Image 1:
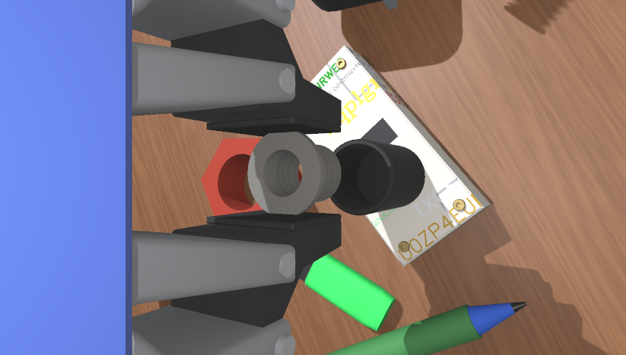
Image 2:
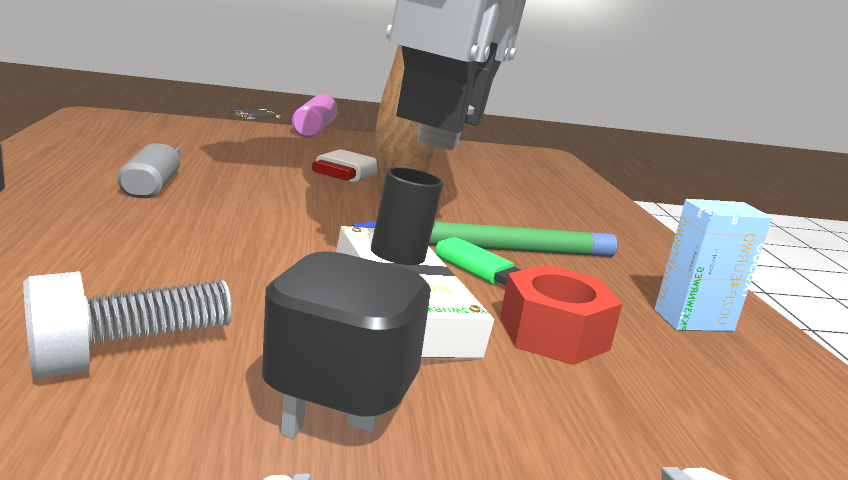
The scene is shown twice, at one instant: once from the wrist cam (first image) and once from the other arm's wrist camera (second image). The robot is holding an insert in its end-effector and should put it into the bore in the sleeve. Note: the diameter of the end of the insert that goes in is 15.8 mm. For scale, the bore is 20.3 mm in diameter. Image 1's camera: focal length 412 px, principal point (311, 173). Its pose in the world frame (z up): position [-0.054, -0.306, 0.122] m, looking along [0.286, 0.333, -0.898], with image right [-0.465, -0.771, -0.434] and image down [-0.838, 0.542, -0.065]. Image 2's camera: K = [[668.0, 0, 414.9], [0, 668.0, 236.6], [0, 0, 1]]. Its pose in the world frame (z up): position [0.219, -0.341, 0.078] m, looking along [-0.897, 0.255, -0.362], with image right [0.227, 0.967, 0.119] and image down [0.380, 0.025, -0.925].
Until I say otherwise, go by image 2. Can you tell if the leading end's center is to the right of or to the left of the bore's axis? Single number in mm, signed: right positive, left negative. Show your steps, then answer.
Leading end at (436, 143), bore at (415, 176)
Gap along the axis ≈ 14.9 mm
Pushed straight in, it lands at (428, 180)
Its miss has a component of 13.6 px right
Scale that way ≈ 2.55 px/mm
Offset = 13.6 / 2.55 = 5.3 mm
Final answer: +5.3
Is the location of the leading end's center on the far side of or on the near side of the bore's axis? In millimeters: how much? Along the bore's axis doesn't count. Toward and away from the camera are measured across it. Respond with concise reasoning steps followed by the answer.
Image 2: leading end at (436, 143), bore at (415, 176)
Image 1: leading end at (315, 173), bore at (357, 177)
Let g be the gap along the axis, d the offset away from image 2's camera, and s the offset to the right in image 2
s ≈ 5.3 mm
In image 2 it looks 13.8 mm out along the axis: 0.97 g + 0.24 d = 13.8
In image 1 it looks -1.4 mm across the axis (down is positive): 0.97 d + 0.25 s = -1.4
Solving: g = 14.9 mm, d = -2.8 mm
Final answer: 2.8 mm to the near side
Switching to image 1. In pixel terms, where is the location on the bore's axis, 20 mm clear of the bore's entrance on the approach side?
(325, 177)
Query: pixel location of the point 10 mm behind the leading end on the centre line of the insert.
(296, 173)
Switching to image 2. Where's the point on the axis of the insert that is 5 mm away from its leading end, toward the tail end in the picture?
(439, 131)
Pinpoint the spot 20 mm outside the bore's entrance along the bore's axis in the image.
(426, 126)
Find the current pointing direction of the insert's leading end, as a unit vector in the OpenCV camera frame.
[-0.21, 0.92, 0.32]
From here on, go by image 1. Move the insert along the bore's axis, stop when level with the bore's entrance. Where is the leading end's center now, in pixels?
(339, 173)
